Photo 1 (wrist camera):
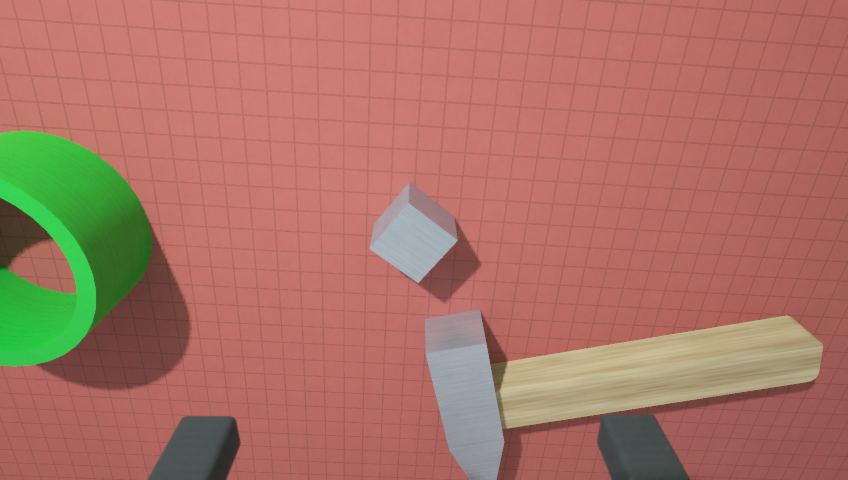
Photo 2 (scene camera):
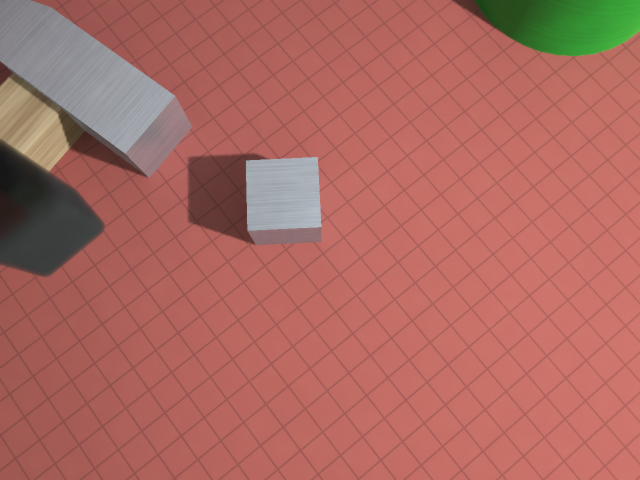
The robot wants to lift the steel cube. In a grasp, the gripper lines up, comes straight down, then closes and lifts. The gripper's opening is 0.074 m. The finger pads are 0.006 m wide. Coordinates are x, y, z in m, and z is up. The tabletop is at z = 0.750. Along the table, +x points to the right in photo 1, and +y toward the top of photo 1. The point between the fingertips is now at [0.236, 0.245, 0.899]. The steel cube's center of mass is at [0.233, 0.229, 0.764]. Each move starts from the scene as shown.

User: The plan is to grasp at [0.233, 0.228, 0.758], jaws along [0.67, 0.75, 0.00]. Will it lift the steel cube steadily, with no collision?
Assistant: Yes

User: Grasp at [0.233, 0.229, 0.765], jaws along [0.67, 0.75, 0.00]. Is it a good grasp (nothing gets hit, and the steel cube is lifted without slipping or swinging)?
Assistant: Yes.

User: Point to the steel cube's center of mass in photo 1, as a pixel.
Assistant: [413, 231]

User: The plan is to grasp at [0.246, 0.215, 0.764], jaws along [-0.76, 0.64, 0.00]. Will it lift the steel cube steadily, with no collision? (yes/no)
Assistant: yes

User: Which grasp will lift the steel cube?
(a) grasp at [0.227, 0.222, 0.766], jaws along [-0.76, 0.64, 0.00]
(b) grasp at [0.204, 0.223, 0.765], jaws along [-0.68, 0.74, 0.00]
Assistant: (a)

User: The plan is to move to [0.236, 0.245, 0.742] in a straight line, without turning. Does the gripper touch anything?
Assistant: Yes.

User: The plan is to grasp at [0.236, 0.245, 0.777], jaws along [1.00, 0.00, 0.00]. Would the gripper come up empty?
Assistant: Yes.

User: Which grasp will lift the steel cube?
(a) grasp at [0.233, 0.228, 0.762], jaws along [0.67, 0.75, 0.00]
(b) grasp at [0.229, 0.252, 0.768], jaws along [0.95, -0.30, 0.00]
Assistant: (a)

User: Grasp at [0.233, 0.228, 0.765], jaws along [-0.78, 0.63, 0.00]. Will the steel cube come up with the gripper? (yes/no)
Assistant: yes
